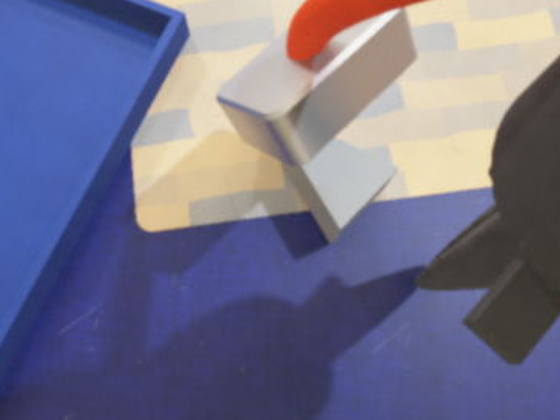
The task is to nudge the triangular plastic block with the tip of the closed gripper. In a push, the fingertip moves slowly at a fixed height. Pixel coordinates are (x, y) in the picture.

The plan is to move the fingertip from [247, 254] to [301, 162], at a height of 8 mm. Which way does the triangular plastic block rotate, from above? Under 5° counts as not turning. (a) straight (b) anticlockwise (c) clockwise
c

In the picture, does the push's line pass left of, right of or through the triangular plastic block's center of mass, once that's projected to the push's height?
Left of it

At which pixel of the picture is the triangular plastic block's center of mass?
[328, 176]

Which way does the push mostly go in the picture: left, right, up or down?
up
